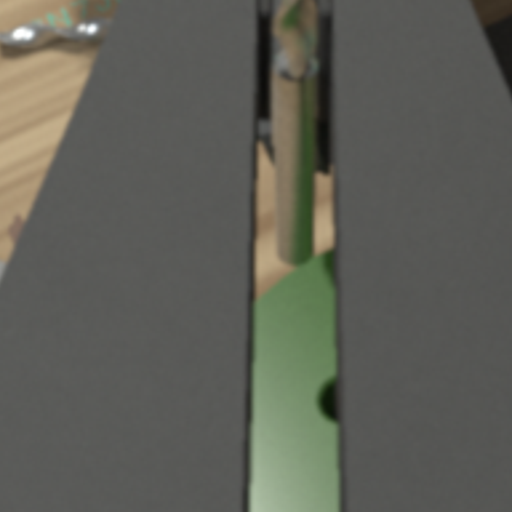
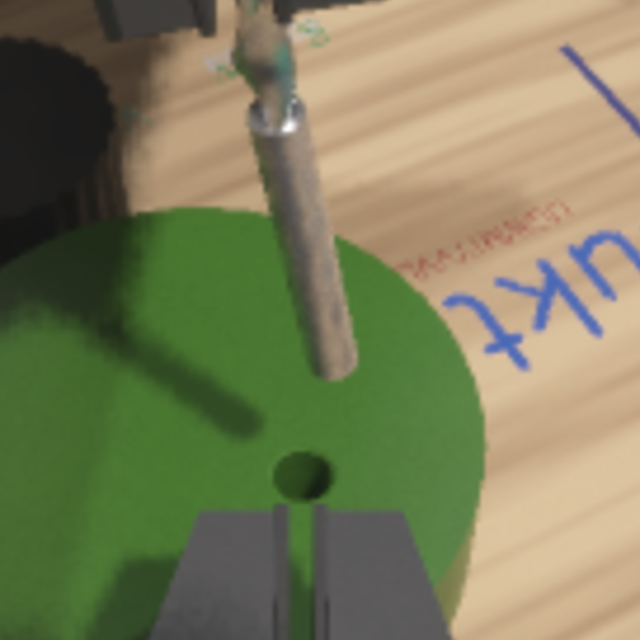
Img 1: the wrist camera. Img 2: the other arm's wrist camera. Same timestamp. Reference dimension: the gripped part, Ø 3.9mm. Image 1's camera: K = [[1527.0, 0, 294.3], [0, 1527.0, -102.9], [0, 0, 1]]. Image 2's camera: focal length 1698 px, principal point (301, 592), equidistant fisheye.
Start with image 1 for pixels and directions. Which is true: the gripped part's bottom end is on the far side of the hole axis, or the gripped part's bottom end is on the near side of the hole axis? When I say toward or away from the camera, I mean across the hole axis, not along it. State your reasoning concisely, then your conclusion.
Image 1: leading end at (295, 251), hole at (344, 398)
Image 2: leading end at (332, 362), hole at (302, 474)
Let g be the gap along the axis, d the offset away from image 1's camera, and s the offset to the right in image 1
s ≈ -1.4 mm
In image 1 it looks 14.4 mm out along the axis: 0.51 g + 0.86 d + 0.01 s = 14.4
In image 2 it looks 8.4 mm out along the axis: 0.54 g - 0.82 d - 0.21 s = 8.4
Solving: g = 21.3 mm, d = 4.1 mm
Final answer: Far side
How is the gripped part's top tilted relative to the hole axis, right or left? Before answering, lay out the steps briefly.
Leading end at (295, 251)
30 mm back along its center line: (295, 43)
If it were straight, that would be at (244, 46)
The difference has a component of 49.6 px right
At about 11.72 px/mm, that's 49.6 / 11.72 = 4.2 mm
Its top leans asin(4.2 / 30) = 8° that way, so its leading end points left
Final answer: Right
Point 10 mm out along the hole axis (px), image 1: (332, 347)
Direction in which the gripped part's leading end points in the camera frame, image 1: [0.00, 0.75, 0.66]
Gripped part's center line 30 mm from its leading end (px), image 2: (269, 82)
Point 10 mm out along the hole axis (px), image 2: (301, 408)
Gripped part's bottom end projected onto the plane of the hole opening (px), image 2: (329, 510)
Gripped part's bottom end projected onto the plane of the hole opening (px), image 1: (323, 368)
